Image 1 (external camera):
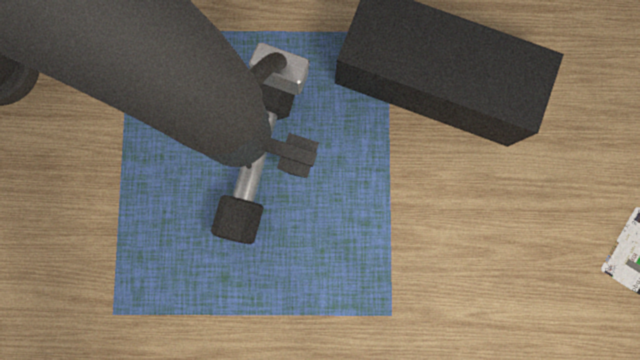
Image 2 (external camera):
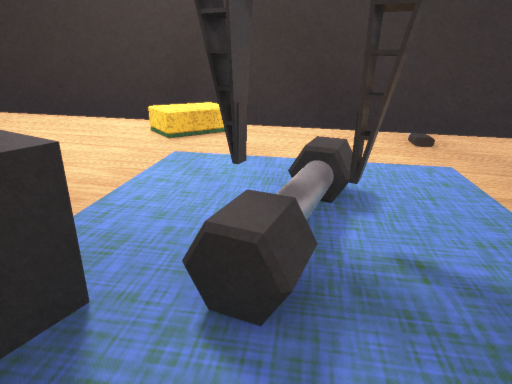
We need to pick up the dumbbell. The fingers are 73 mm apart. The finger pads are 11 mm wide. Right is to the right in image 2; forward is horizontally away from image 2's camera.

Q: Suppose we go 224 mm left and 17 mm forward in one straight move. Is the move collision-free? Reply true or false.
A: true
